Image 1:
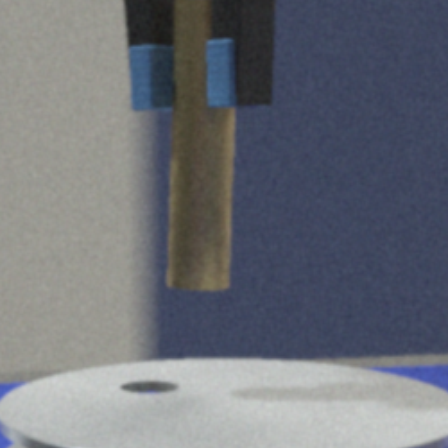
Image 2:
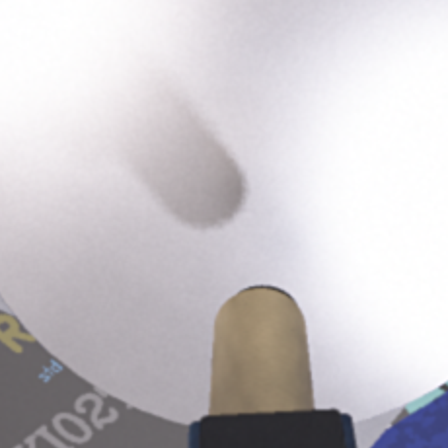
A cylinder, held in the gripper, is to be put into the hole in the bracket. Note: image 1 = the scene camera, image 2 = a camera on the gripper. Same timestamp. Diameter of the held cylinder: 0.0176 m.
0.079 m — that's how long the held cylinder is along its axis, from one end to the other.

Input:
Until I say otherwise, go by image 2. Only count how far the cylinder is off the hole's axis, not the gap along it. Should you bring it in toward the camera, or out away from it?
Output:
Out away from it
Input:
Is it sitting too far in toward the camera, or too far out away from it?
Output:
Too far in toward the camera
